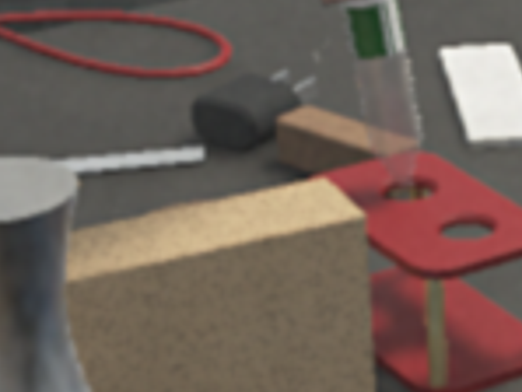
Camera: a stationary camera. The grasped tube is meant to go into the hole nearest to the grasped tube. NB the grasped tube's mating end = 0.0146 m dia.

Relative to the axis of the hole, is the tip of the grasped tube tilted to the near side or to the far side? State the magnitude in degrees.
Near side, 1°

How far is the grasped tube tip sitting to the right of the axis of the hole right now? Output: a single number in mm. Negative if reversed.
-1

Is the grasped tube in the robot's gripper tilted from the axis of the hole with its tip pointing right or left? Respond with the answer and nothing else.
Right

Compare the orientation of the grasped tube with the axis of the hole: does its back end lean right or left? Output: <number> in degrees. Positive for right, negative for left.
-8

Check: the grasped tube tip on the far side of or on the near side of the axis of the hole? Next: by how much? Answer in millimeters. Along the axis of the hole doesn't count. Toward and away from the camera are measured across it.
Can't tell exactly from this view: somewhere between 5 mm to the near side and 6 mm to the far side. I'd look again from closer, or from another side.

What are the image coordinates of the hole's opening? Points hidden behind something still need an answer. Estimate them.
(407, 187)

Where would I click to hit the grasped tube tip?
(404, 184)

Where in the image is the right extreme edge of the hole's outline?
(434, 186)

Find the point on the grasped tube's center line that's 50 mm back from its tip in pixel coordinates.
(371, 14)

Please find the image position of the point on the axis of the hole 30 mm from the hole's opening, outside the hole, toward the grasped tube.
(403, 87)

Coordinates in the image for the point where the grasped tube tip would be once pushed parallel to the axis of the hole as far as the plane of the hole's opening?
(404, 190)

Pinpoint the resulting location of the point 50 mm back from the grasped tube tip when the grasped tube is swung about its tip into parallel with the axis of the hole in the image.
(397, 13)

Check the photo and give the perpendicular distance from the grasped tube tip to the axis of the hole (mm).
2 mm
